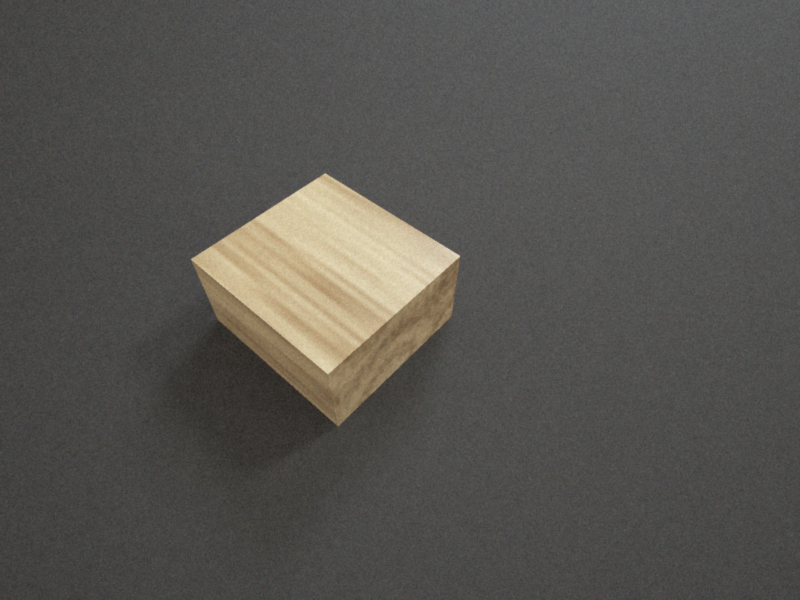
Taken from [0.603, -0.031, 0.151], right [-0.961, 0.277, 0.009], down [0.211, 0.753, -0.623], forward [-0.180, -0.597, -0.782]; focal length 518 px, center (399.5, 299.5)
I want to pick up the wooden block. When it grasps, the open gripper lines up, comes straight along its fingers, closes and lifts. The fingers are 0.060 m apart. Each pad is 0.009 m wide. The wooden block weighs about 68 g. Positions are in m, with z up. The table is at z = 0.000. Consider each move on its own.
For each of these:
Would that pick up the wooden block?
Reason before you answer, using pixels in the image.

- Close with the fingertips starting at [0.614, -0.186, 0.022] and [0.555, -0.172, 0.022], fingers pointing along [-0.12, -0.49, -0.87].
Open fingertips: [254, 208] and [416, 204]
Their height above the table: 0.022 m
Way in: clear.
The fingers overlap it by 0.014 m from their tips.
They meet a corner or a slope.
That's too steep for friction to hold.
Answer: No.

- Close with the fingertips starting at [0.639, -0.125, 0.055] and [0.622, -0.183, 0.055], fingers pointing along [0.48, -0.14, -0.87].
Open fingertips: [145, 284] and [205, 138]
Their height above the table: 0.055 m
Way in: clear.
Between the pads: nothing. They close 0.042 m to the side of it.
Answer: No.
